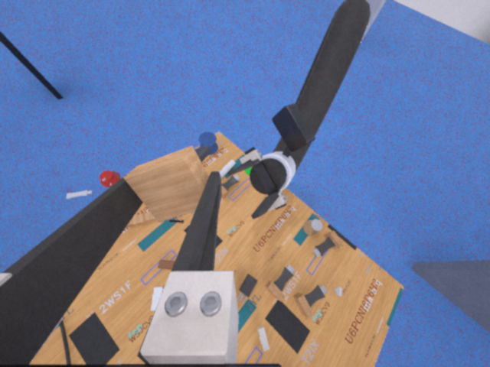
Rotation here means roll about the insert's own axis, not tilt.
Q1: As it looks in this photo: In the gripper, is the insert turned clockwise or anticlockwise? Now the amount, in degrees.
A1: 19° anticlockwise
